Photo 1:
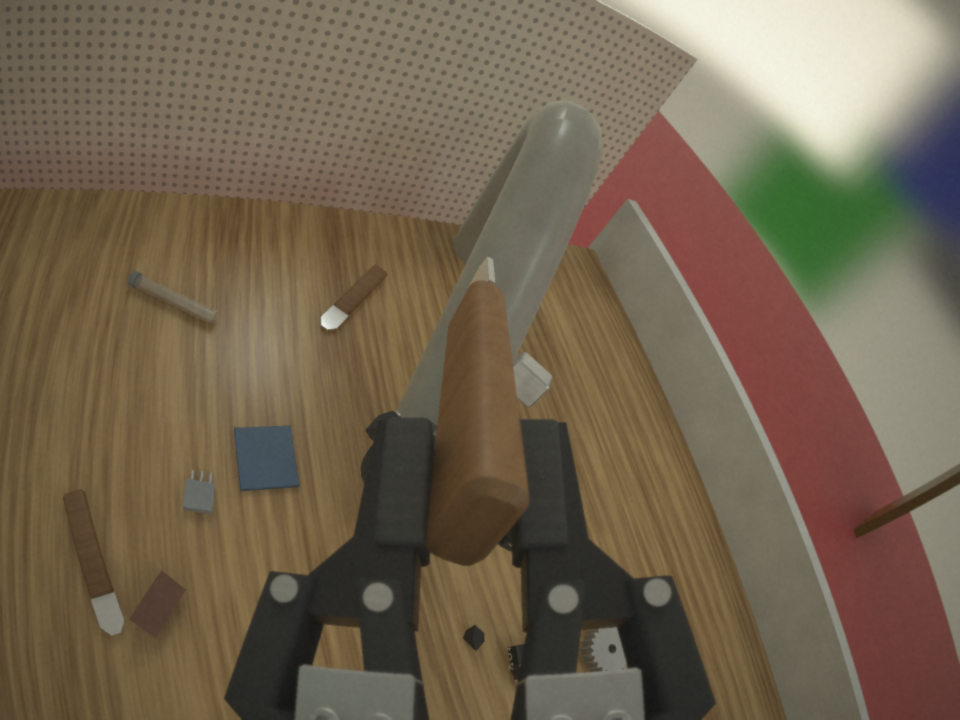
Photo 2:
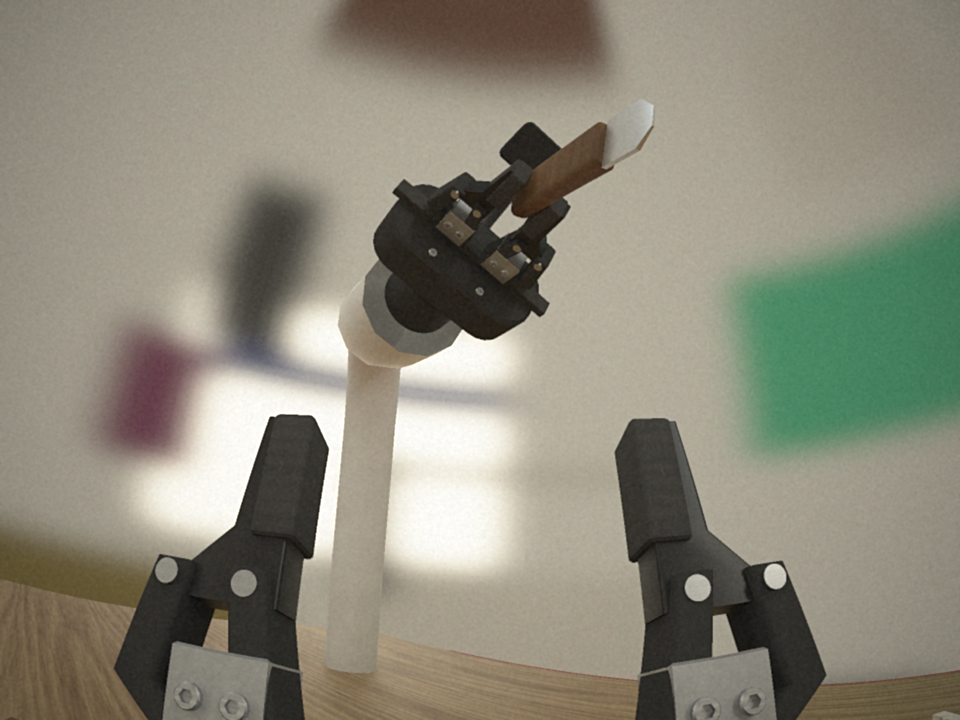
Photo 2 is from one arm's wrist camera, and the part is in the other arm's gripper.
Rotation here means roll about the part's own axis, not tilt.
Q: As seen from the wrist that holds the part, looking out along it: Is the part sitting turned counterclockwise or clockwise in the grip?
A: Clockwise

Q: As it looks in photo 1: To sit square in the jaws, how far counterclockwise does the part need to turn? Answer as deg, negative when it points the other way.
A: 26

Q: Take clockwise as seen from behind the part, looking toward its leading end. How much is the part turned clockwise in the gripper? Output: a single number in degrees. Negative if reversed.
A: 26
